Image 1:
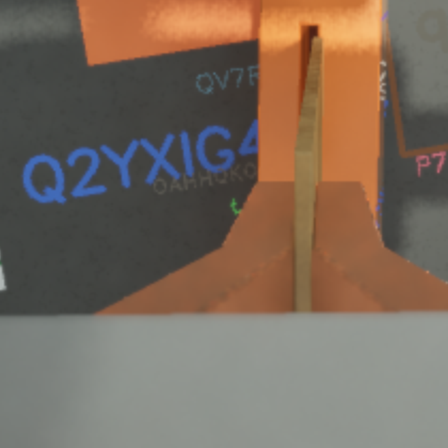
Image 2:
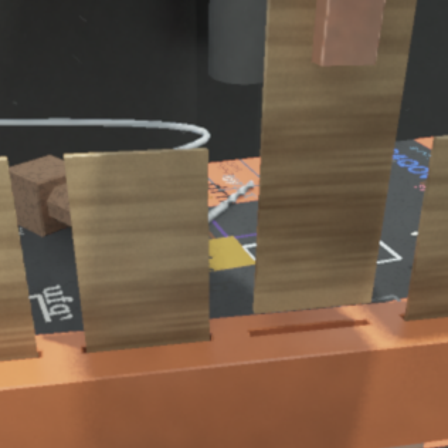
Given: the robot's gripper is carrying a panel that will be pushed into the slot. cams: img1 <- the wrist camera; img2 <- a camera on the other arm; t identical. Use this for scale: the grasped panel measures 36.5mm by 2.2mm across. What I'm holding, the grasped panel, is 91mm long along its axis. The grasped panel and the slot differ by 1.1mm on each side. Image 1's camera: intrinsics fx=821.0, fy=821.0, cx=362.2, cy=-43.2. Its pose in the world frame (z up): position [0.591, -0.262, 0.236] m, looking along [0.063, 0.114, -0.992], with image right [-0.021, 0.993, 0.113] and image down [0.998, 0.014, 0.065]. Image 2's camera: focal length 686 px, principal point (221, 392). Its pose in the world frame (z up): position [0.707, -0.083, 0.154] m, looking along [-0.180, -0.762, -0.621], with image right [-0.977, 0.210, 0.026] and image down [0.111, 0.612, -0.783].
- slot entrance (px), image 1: (308, 103)
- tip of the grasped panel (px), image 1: (317, 114)
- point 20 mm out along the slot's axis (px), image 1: (303, 125)
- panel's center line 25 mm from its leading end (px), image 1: (315, 145)
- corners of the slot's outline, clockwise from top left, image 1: (301, 24), (319, 25), (316, 181), (298, 181)
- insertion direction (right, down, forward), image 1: [0.00, -0.06, 1.00]
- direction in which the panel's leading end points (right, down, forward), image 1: [-0.03, -0.06, 1.00]
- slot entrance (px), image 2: (310, 326)
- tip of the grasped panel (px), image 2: (312, 307)
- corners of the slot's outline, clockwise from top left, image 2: (247, 329), (365, 318), (371, 324), (251, 336)
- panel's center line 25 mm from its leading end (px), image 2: (320, 226)
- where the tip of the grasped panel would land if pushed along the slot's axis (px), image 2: (310, 330)
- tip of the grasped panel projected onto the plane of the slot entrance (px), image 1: (319, 106)

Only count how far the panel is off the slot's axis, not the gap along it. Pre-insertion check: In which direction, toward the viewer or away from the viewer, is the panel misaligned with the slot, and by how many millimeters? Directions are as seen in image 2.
Toward the viewer, 2.7 mm

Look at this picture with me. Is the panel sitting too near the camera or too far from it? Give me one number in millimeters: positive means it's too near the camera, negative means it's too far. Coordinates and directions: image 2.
+2.7 mm

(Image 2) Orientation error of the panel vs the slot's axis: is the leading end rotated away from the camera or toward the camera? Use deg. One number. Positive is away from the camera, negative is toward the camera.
1

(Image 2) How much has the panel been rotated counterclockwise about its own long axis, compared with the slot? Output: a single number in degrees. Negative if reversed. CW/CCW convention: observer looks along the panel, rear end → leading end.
1

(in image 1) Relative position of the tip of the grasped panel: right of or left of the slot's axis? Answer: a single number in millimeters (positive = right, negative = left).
2.6

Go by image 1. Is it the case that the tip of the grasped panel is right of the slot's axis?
yes
